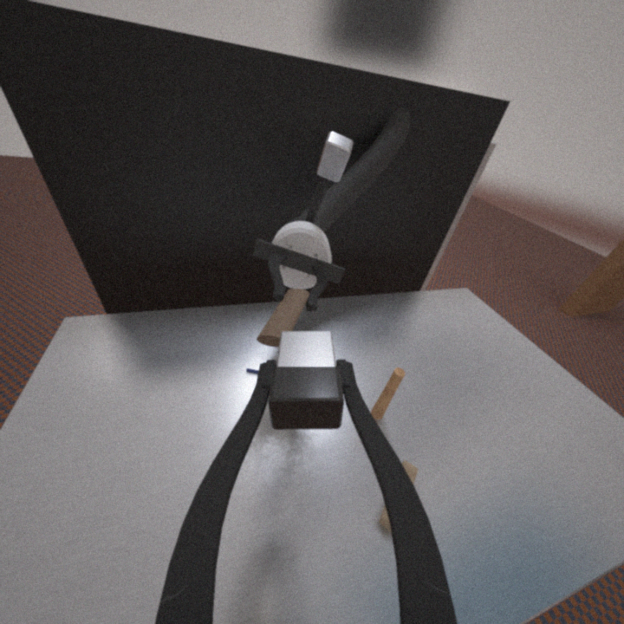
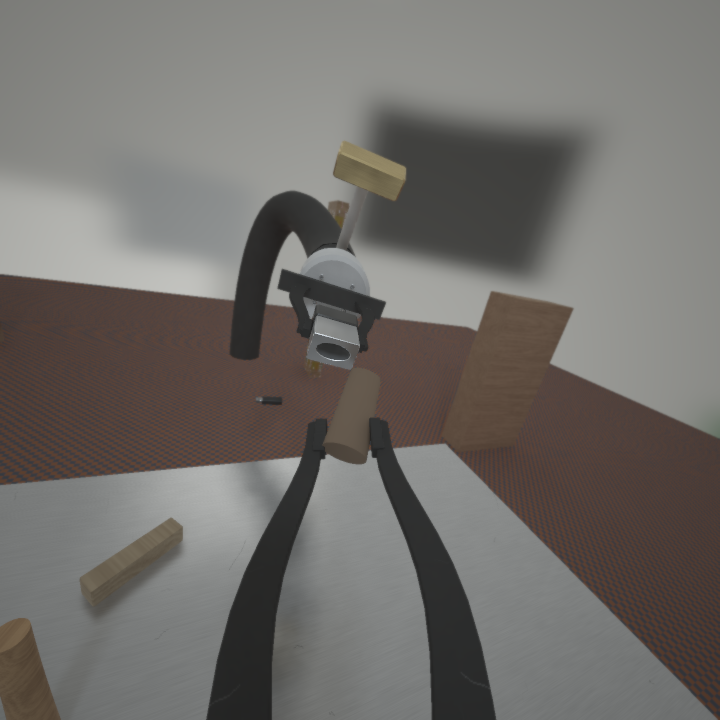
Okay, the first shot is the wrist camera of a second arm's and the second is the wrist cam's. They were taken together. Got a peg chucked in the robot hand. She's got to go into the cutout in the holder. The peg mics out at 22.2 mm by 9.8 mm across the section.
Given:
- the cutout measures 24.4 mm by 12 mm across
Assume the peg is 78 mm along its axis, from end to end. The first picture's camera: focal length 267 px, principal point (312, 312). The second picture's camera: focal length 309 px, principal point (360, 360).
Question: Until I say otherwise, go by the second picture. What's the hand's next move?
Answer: Tilt the peg's rear end 12° right and 4° away from the camera, pivoting on its tip. Shift the peg 21 mm left and 15 mm towards the camera. Then slide it straight in.
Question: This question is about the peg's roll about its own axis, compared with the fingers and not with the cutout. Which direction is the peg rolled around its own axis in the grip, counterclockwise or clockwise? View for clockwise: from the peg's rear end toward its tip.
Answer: clockwise
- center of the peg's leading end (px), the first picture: (271, 341)
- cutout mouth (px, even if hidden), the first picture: (306, 343)
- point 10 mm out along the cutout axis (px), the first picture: (306, 334)
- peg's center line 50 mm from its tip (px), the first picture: (290, 307)
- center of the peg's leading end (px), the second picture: (365, 375)
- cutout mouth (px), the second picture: (333, 352)
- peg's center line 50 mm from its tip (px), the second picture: (354, 418)
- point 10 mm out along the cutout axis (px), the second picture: (333, 358)
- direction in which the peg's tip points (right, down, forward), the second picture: [0.15, -0.42, 0.89]
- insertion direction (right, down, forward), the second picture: [-0.07, -0.48, 0.88]
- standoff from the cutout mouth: 10 mm
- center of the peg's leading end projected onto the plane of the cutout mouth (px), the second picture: (364, 368)
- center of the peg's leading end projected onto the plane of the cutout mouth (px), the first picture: (269, 350)
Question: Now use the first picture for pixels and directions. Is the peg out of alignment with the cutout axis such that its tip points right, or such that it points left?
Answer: left
